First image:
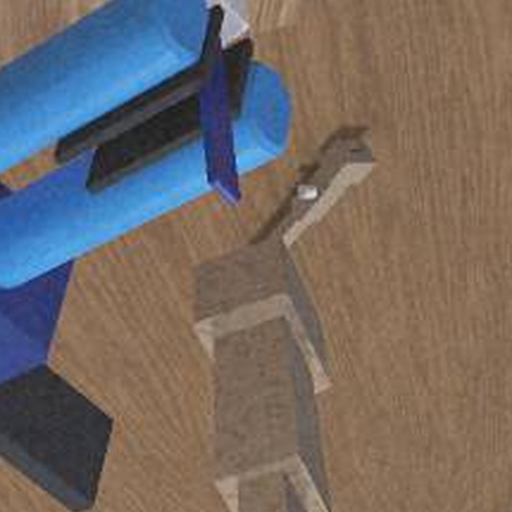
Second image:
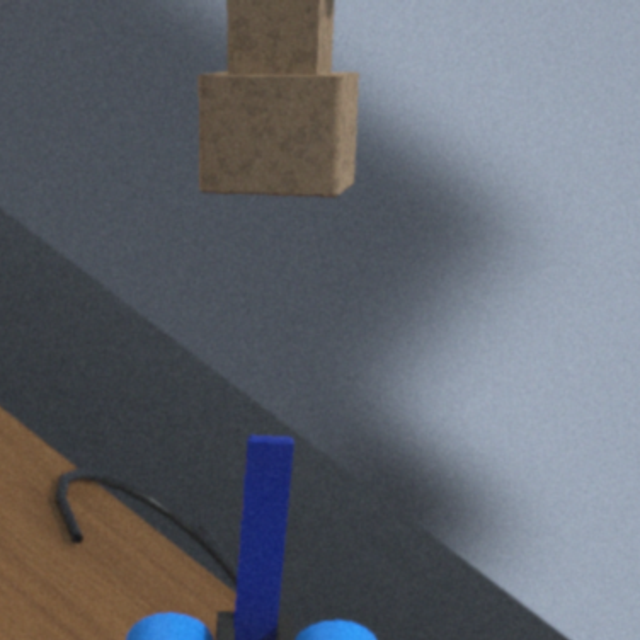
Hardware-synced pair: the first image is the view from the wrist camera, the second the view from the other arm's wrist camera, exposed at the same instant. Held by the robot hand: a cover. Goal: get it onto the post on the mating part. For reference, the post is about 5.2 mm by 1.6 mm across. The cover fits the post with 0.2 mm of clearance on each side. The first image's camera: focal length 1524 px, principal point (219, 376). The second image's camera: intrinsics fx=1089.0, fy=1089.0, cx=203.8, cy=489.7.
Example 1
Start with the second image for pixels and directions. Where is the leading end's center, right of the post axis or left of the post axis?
left
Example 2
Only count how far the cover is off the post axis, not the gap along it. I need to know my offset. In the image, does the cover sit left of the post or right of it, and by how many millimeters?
Left of it, 1.4 mm
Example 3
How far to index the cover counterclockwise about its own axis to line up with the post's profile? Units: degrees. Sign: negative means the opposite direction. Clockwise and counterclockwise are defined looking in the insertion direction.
16
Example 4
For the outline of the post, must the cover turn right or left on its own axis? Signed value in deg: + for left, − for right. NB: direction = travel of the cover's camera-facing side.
-16
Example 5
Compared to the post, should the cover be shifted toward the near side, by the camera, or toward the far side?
Toward the near side, 3.9 mm.
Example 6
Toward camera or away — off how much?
3.9 mm away from the camera.
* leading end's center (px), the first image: (259, 297)
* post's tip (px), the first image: (224, 192)
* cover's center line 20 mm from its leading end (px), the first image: (266, 403)
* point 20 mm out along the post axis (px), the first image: (234, 284)
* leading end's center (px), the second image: (278, 188)
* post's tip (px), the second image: (270, 437)
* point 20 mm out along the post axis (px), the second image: (285, 261)
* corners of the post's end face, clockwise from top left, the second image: (247, 433), (293, 436), (294, 440), (248, 438)
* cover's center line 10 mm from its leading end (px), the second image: (280, 89)
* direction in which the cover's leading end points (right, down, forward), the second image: [0.01, 0.92, 0.39]
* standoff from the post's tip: 27.0 mm
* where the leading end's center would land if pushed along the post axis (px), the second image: (259, 425)
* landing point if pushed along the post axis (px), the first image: (242, 171)
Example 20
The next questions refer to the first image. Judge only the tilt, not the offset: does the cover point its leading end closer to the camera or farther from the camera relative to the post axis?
farther
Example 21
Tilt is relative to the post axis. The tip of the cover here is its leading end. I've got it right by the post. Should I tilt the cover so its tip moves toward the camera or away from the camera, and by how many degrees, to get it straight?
Tip toward the camera, 3°
